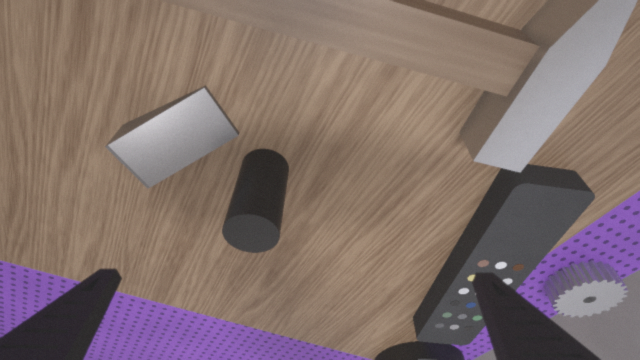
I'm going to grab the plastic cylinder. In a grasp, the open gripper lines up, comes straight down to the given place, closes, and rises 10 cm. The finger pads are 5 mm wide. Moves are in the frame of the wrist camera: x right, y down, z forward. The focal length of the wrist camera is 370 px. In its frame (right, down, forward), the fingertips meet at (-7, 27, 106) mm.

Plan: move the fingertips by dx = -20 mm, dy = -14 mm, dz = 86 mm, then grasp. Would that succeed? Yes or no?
Yes

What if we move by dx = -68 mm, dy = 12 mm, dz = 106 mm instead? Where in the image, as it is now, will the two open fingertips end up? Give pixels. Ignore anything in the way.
(101, 247) and (277, 249)

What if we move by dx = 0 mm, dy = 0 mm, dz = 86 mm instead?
(208, 231) and (404, 233)

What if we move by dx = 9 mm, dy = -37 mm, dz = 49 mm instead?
(203, 155) and (446, 156)

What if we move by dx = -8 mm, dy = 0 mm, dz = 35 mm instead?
(147, 250) and (414, 253)

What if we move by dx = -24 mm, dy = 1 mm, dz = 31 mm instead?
(98, 256) and (372, 258)

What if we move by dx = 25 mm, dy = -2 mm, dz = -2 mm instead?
(204, 267) and (567, 271)

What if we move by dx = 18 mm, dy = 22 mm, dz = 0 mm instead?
(180, 348) and (537, 353)
